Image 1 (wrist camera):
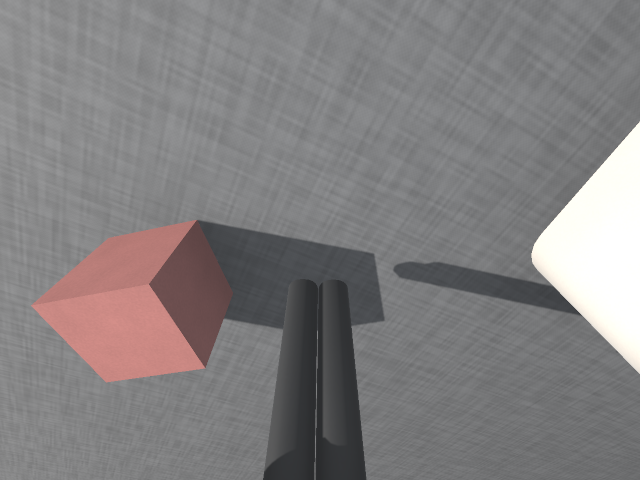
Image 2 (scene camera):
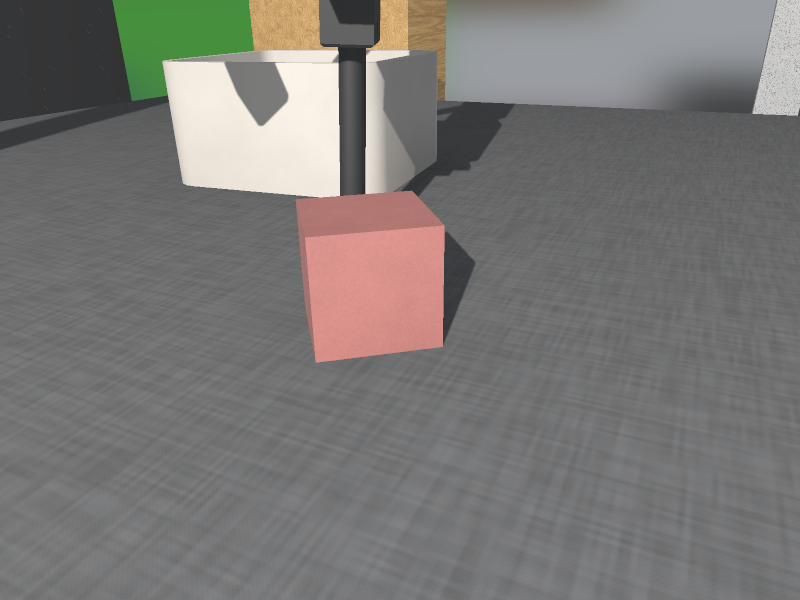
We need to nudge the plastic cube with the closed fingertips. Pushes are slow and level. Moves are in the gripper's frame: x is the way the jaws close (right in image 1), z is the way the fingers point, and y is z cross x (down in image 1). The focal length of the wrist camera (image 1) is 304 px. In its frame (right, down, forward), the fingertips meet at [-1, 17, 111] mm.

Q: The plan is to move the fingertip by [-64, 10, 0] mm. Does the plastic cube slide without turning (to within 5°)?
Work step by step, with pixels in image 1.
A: The push goes from [318, 285] to [149, 302].
In image 1, it goes mostly left.
The center of mass is at [153, 298]. Projected to the push's height, it's at [149, 303].
The push's line passes through the center of mass.
Pushing left, through the center of mass, slides it with almost no turn.
Answer: Yes.

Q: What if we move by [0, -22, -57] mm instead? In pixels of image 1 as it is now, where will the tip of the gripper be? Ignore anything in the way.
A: [315, 424]

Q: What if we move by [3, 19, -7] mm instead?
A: [324, 335]
